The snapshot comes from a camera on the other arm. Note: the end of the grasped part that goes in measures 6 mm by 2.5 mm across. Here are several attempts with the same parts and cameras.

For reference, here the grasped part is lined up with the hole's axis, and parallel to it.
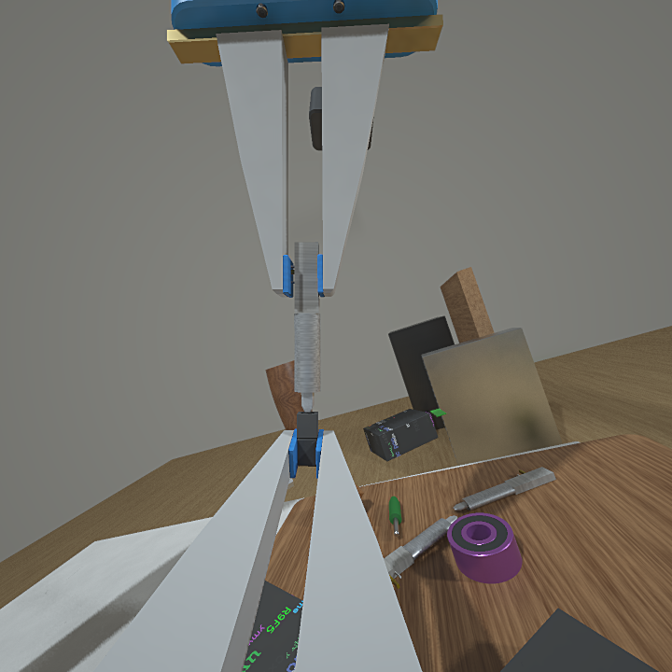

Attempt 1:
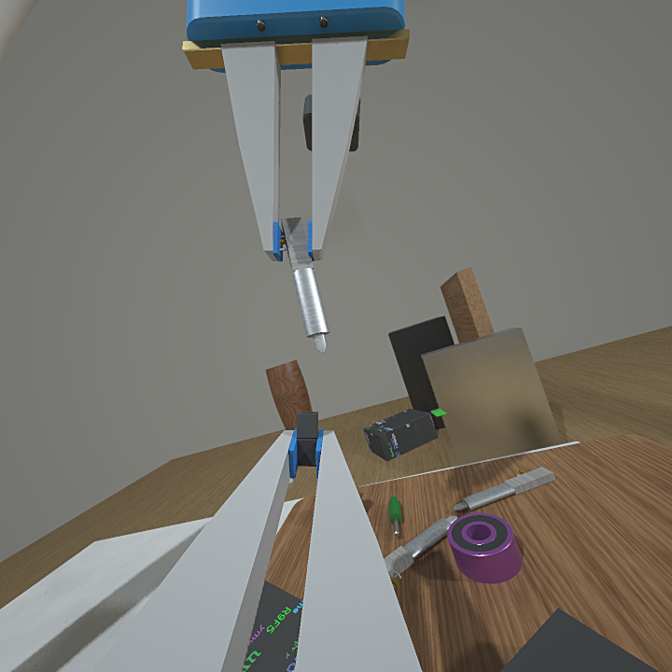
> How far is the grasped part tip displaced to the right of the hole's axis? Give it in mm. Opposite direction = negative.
+7.3
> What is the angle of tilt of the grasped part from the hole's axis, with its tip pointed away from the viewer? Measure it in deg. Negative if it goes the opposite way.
-16.2
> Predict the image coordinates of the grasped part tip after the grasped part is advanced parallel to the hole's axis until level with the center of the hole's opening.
[322, 408]
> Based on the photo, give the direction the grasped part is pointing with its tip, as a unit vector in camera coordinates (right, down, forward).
[0.23, 0.93, -0.28]

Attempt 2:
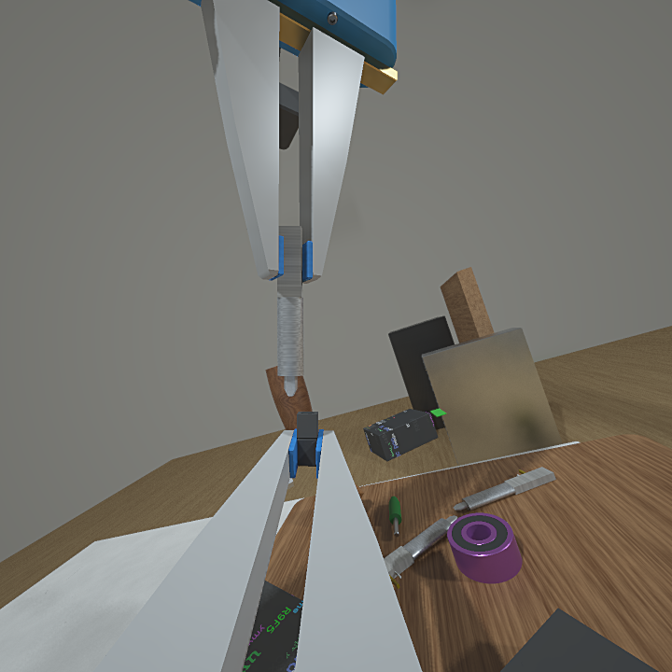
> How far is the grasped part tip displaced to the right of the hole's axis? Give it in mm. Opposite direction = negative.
-7.9
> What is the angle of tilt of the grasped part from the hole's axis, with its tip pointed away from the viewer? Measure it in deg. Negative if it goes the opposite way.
+0.7
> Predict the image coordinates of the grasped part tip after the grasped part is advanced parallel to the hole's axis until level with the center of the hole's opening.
[290, 412]
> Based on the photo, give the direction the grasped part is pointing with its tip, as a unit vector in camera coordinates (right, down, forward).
[0.01, 1.00, -0.01]

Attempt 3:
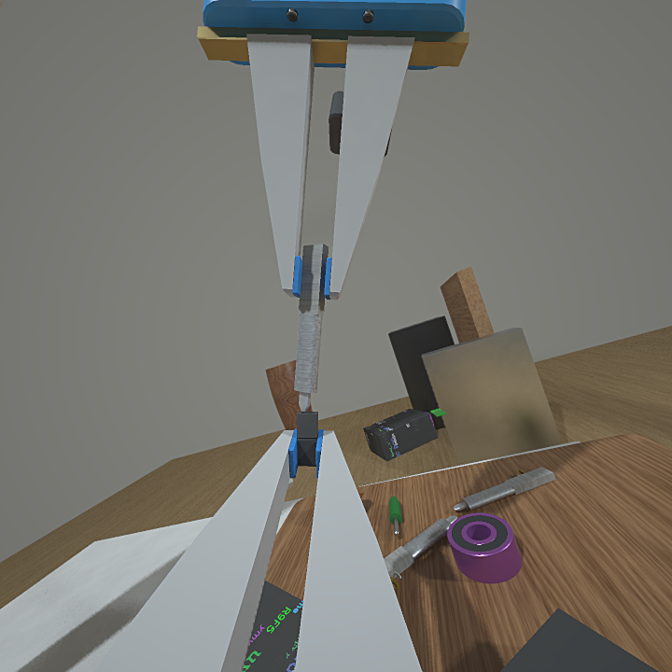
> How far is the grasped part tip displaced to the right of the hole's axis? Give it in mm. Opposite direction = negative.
-1.8
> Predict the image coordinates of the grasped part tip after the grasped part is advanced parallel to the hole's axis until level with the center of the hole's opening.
[303, 411]
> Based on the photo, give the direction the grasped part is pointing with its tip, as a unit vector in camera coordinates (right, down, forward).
[-0.07, 1.00, -0.02]

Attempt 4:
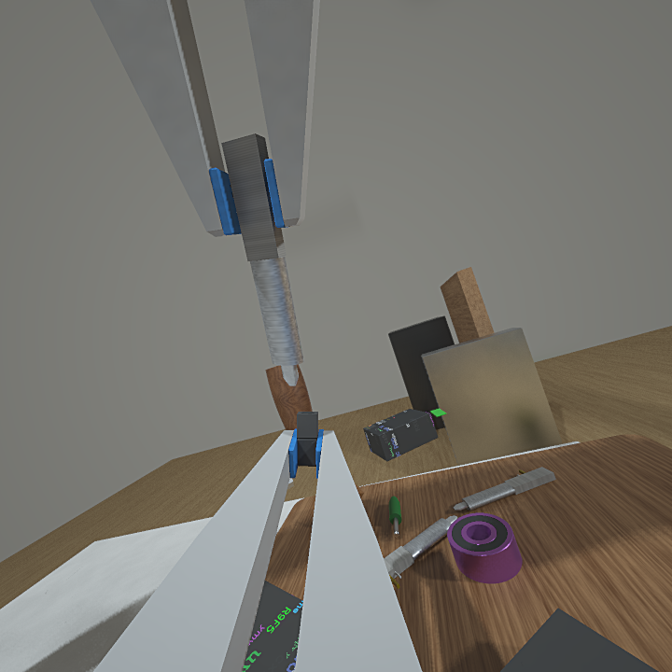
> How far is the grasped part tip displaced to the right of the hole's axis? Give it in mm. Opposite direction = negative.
-6.2
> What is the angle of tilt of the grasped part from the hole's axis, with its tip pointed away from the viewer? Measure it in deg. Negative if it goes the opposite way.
+19.9
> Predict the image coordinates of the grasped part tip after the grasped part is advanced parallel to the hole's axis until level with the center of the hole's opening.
[292, 432]
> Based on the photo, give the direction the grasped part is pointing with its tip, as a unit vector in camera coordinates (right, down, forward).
[0.14, 0.93, 0.33]

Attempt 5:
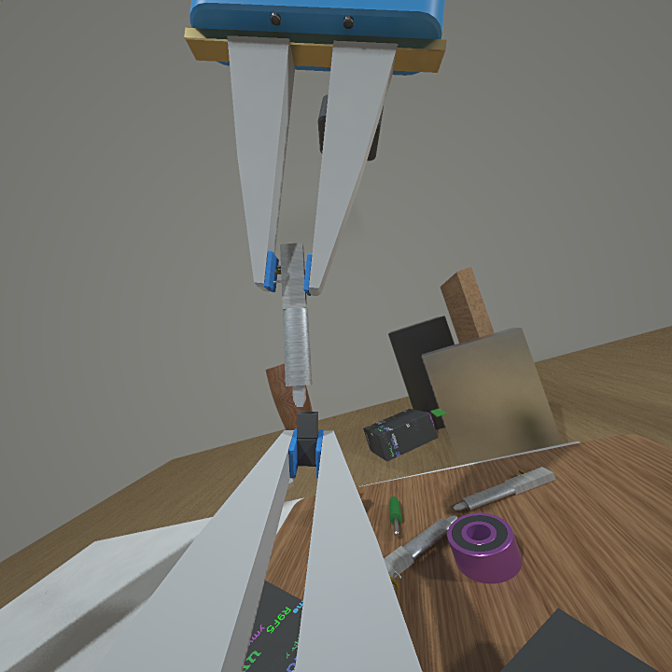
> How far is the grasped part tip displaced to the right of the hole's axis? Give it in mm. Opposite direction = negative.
-3.6
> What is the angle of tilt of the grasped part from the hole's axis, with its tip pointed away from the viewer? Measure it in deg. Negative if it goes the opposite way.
-9.3
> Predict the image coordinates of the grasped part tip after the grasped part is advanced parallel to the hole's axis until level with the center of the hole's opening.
[299, 414]
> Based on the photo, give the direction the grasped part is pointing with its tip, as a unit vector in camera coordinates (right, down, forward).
[0.07, 0.98, -0.18]

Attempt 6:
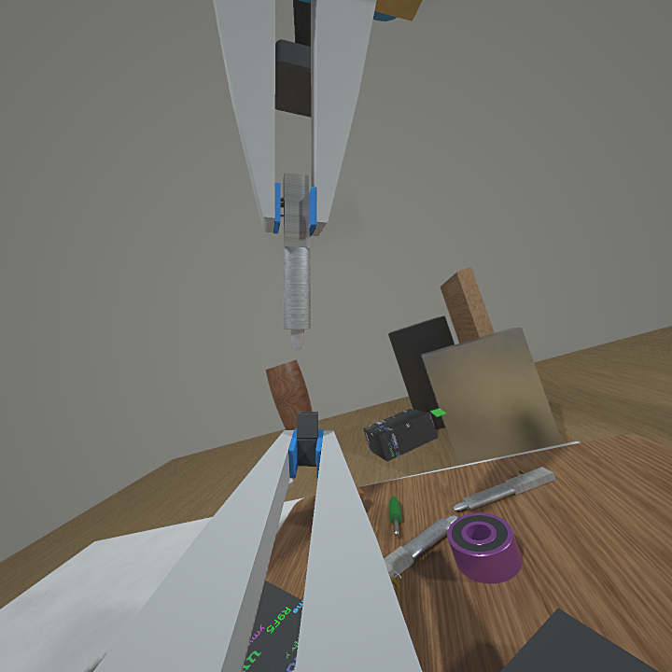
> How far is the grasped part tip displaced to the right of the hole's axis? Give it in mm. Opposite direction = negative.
-4.5
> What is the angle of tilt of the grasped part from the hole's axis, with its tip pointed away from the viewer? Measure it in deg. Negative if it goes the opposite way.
+0.5
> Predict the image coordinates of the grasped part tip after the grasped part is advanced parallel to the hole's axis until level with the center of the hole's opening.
[297, 415]
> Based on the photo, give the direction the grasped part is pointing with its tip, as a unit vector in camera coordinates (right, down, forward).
[0.01, 1.00, -0.01]

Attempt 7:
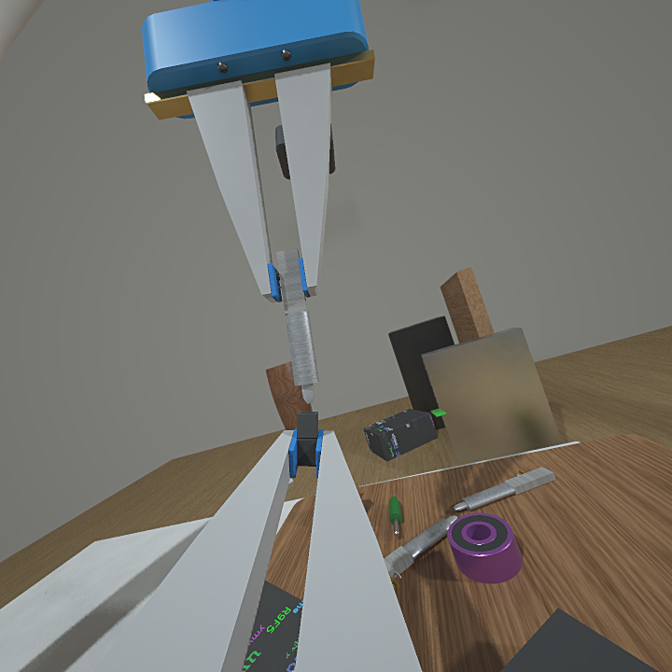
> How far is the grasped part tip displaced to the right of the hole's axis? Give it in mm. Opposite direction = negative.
+1.1
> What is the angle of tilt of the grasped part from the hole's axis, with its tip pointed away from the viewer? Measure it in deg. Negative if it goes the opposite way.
-6.0
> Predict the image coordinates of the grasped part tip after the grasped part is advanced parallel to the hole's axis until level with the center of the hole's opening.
[309, 408]
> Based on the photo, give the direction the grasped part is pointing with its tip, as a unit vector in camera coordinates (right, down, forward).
[0.16, 0.98, -0.11]
